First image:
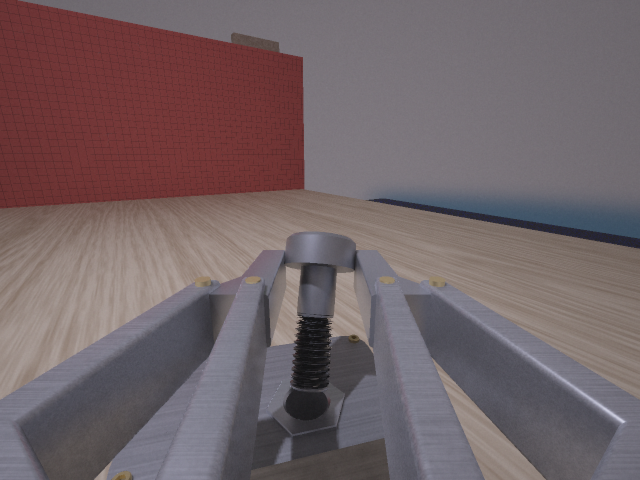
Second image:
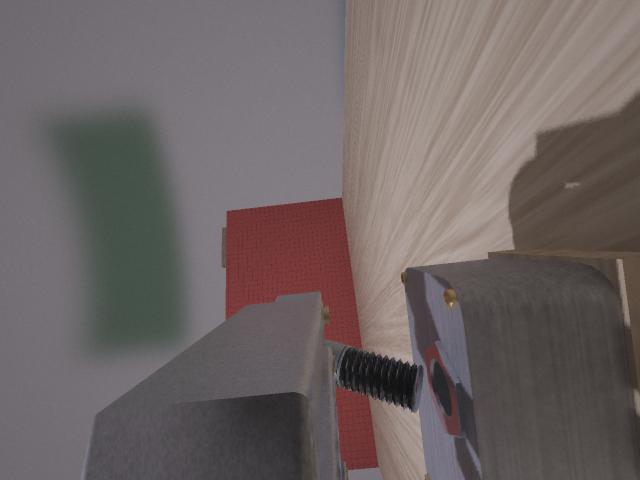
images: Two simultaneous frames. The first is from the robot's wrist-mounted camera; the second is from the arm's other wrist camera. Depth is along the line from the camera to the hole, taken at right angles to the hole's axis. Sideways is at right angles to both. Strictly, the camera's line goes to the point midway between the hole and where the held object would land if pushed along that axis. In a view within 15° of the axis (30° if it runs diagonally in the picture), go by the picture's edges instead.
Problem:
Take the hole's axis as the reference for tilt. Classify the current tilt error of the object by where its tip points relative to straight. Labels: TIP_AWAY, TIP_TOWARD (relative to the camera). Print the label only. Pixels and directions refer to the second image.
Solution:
TIP_TOWARD
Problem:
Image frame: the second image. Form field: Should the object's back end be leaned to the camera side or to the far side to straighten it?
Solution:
The back end should be leaned 19° to the camera side.
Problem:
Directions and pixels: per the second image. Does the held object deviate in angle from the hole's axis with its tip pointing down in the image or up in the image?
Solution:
down
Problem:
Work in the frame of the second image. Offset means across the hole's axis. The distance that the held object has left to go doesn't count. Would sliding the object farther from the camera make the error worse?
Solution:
No
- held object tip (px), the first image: (309, 387)
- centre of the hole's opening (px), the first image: (306, 400)
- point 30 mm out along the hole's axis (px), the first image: (305, 335)
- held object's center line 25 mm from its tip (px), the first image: (314, 321)
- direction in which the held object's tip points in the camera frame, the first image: [-0.08, 0.97, -0.21]
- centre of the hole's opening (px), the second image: (440, 388)
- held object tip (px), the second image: (419, 388)
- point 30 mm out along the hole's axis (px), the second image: (353, 396)
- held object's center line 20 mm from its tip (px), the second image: (364, 372)
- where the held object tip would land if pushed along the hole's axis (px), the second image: (440, 386)
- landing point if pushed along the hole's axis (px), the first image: (309, 401)
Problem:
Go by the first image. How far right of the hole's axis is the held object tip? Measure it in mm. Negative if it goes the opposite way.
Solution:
1.0
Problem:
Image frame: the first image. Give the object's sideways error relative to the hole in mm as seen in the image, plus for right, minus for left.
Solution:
+1.0 mm
